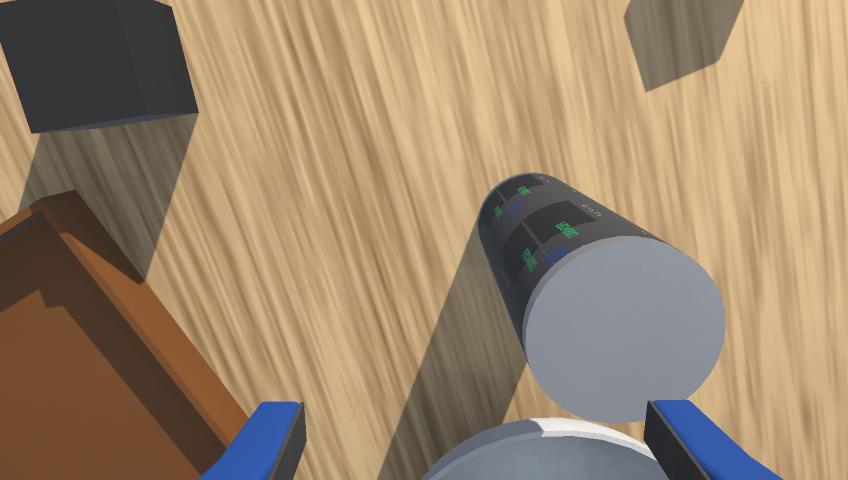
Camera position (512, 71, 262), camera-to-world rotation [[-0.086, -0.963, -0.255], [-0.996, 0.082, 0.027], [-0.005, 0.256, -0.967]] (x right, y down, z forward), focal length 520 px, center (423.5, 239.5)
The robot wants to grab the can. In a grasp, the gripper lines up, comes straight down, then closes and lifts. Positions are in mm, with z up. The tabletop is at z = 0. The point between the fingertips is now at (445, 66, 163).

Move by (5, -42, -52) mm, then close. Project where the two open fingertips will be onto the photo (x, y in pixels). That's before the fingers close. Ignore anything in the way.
(477, 296) and (716, 295)

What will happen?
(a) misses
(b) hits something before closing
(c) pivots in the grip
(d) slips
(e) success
e

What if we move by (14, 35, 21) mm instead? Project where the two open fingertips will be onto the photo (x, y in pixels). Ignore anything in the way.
(61, 436) and (488, 434)

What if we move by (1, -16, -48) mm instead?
(394, 321) and (635, 320)

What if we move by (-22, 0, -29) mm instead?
(340, 427) and (601, 426)

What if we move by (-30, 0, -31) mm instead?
(346, 449) and (599, 448)

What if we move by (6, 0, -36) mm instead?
(331, 325) and (592, 324)

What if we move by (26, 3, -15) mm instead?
(289, 283) and (605, 282)
